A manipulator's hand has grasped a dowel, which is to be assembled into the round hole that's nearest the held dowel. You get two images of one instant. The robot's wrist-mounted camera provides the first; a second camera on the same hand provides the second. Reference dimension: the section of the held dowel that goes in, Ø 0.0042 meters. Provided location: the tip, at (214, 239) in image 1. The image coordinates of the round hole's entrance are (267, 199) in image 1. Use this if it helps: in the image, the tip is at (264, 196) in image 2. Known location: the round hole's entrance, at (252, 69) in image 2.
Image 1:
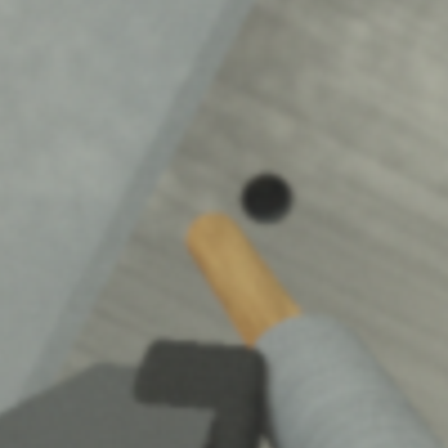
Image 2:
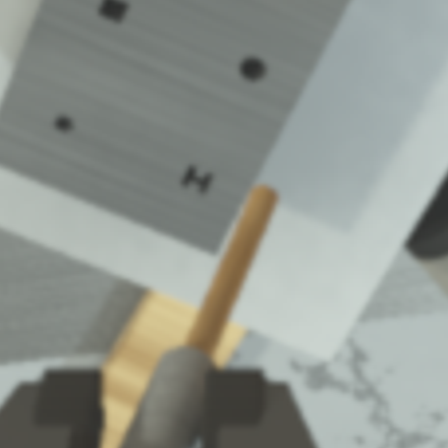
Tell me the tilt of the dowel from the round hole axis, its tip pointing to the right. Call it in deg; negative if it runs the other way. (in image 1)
-7
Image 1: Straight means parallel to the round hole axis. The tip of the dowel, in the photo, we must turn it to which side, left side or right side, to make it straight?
right
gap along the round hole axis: 33 mm
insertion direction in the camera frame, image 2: [0.11, -0.49, 0.87]
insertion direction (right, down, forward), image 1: [-0.12, -0.22, 0.97]
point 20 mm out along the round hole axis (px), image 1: (278, 242)
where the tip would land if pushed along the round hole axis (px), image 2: (287, 83)
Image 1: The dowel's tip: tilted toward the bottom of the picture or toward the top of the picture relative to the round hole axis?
up
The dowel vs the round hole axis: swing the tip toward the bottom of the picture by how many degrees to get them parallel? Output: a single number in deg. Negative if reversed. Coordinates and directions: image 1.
2
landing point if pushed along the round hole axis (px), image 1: (203, 169)
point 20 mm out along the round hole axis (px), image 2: (236, 134)
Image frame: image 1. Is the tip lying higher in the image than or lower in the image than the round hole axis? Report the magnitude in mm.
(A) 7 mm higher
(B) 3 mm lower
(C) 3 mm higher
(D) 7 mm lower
C
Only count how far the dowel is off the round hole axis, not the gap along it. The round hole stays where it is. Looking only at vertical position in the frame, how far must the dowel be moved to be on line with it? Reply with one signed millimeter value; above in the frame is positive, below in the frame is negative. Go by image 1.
-3 mm
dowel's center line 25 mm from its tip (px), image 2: (220, 300)
